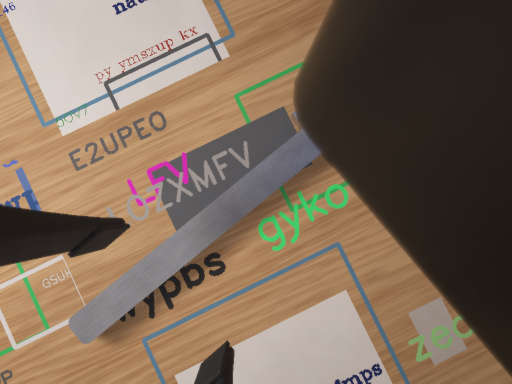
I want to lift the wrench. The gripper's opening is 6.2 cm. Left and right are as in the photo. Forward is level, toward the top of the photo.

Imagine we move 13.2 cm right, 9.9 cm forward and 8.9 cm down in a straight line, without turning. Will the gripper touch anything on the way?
No
